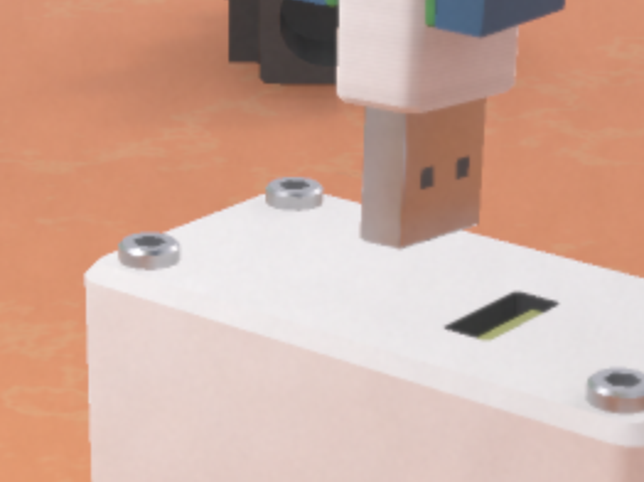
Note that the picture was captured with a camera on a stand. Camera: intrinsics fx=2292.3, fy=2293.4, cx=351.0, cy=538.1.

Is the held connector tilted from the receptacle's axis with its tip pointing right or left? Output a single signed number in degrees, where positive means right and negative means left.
-0.4

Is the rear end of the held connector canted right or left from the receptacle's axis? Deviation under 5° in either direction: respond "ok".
ok

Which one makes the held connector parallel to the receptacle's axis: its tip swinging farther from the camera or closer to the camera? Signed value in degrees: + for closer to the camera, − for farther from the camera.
-5.0

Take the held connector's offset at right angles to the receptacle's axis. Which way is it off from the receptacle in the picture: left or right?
Left

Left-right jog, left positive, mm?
-7.7 mm

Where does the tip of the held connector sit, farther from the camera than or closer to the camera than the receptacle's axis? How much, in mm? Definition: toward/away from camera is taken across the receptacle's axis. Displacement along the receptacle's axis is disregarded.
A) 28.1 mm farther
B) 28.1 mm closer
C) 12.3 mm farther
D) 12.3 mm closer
D

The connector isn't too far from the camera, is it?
No, it isn't.
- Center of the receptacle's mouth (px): (502, 315)
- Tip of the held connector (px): (420, 233)
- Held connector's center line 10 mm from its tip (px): (425, 118)
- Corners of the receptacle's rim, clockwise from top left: (440, 328), (516, 290), (562, 303), (488, 342)
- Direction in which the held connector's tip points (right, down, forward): [-0.03, 0.93, 0.37]
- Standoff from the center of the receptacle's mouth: 12.1 mm
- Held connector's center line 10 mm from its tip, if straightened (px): (424, 121)
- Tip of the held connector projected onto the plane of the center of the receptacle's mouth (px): (415, 362)
